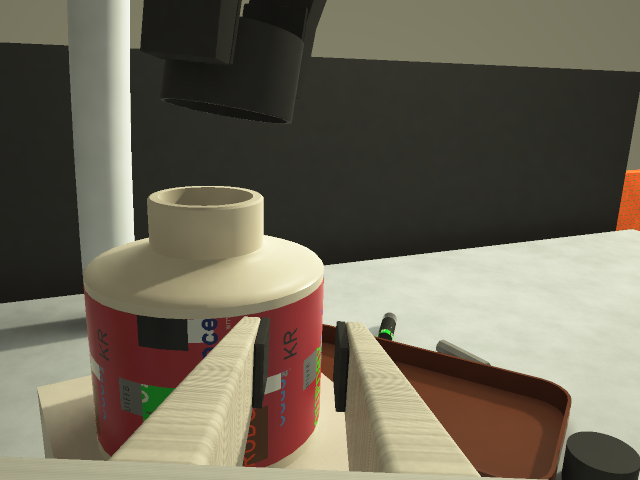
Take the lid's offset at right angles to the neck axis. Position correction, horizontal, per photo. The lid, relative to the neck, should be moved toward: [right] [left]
Left
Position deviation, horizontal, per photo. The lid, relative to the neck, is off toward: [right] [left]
Right
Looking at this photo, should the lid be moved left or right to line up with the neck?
It should be moved left.
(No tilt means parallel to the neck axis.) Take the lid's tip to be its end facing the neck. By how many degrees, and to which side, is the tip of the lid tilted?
9° to the left
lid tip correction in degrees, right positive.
9
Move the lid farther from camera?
Yes
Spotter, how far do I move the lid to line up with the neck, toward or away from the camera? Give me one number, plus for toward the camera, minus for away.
-3.1 mm
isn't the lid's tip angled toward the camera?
yes
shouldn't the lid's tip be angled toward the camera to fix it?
no
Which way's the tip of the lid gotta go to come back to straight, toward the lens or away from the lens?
Away
